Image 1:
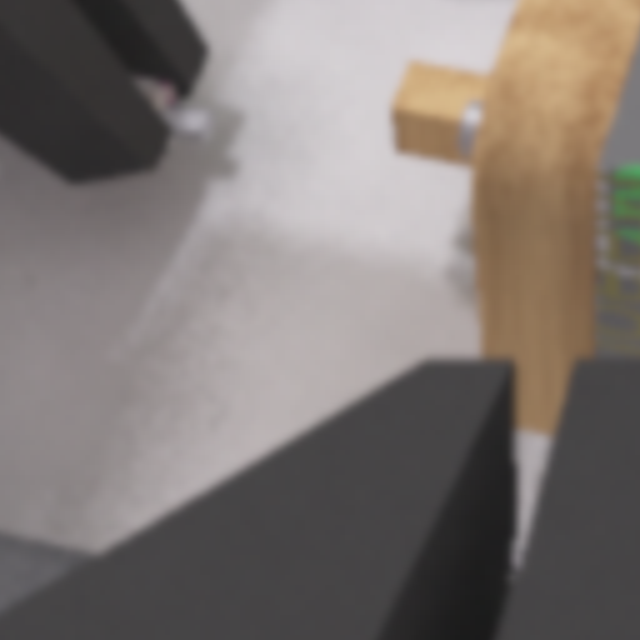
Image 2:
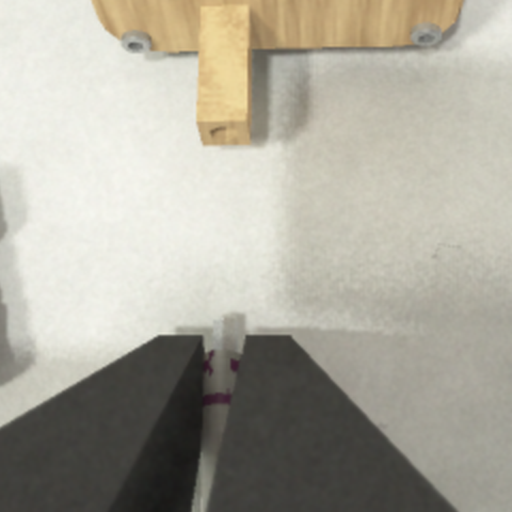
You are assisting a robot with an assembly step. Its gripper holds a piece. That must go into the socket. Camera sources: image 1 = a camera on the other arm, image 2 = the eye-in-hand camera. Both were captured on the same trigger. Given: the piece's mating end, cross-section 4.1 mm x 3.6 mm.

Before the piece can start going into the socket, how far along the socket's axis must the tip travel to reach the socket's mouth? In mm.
26 mm
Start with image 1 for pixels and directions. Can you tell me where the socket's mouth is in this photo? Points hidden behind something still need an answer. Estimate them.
(401, 106)
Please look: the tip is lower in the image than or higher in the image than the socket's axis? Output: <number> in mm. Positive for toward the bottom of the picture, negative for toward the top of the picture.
7
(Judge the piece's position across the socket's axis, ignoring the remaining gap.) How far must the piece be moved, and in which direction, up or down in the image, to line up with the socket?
7 mm up
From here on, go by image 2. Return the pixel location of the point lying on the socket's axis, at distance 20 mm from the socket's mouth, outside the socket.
(221, 258)
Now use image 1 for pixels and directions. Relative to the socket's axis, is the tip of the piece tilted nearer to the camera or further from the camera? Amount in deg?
0 degrees
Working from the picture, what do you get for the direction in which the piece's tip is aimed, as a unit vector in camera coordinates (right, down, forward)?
[0.97, 0.19, -0.12]
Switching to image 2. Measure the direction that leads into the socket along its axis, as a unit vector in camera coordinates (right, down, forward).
[0.00, -0.94, 0.33]
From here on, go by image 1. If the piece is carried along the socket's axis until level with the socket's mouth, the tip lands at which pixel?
(409, 167)
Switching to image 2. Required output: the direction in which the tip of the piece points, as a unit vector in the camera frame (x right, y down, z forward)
[0.00, -0.94, 0.33]
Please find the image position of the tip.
(225, 321)
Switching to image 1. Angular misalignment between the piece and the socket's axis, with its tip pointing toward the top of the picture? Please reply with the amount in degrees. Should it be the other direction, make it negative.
0
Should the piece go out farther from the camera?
No
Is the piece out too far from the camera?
Yes
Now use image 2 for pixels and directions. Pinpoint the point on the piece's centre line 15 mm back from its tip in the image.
(224, 418)
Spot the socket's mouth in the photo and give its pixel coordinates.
(224, 133)
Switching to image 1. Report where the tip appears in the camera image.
(208, 127)
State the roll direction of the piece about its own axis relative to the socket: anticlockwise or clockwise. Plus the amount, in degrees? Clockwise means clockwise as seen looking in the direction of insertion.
Unclear from this view: somewhere between 12 degrees clockwise and 16 degrees anticlockwise. A closer look or another angle would help.
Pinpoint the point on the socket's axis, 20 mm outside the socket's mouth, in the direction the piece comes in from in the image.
(241, 76)
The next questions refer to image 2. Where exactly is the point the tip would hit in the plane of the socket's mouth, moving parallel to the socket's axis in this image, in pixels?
(228, 164)
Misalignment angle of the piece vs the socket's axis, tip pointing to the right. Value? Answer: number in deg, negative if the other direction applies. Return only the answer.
0
